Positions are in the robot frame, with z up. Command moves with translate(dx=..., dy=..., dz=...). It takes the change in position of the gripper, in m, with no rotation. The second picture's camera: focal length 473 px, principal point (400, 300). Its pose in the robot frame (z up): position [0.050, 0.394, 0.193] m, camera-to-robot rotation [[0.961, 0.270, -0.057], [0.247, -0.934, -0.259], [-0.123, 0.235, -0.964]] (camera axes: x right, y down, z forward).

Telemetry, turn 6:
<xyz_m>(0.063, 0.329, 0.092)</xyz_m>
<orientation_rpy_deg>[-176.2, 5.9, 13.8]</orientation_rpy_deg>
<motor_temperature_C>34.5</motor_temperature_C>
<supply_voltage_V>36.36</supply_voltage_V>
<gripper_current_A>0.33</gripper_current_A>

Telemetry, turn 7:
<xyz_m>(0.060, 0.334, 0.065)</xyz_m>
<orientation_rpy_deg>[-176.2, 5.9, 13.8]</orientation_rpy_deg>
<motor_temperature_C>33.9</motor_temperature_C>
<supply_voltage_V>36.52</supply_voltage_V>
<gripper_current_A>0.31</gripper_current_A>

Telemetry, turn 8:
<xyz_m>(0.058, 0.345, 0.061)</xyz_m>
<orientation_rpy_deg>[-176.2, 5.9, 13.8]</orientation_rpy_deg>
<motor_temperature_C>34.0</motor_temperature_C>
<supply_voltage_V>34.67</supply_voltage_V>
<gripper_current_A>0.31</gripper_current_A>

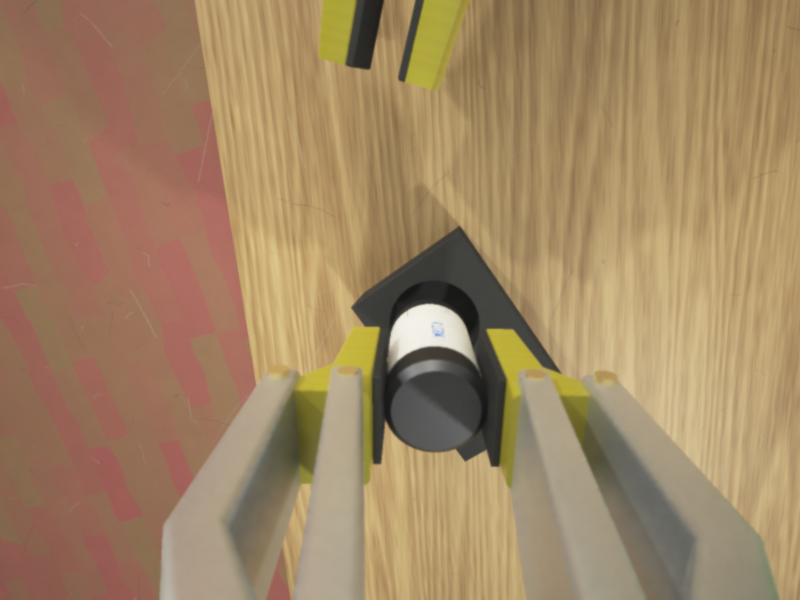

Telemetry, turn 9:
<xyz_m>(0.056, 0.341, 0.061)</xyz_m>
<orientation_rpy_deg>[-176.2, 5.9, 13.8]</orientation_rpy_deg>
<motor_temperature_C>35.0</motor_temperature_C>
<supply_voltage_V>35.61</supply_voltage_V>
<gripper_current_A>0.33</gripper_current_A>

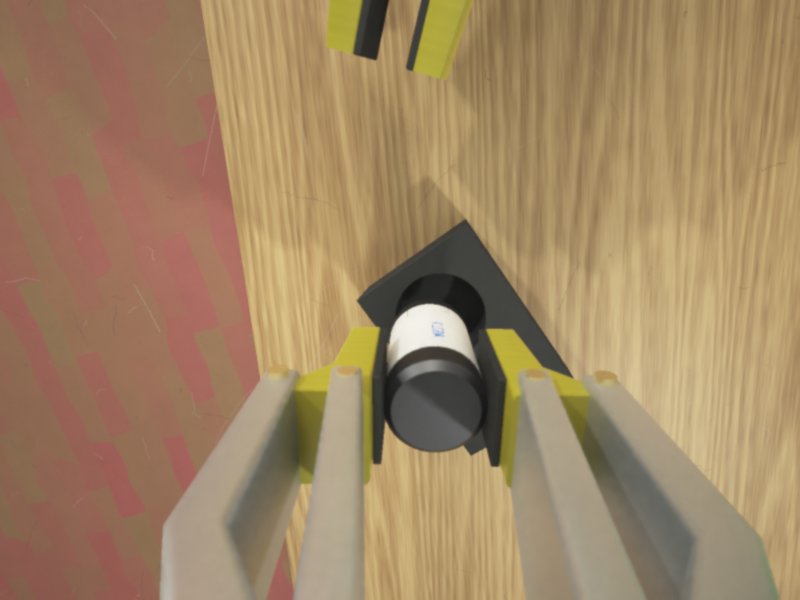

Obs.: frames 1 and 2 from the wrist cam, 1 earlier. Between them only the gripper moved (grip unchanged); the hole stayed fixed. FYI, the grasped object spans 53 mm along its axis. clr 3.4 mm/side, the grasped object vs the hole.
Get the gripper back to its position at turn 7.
translate(dx=0.004, dy=-0.007, dz=0.004)

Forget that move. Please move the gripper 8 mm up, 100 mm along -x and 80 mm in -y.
translate(dx=-0.100, dy=-0.080, dz=0.008)

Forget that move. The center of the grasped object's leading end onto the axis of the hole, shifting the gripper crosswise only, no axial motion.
translate(dx=0.003, dy=0.005, dz=0.000)
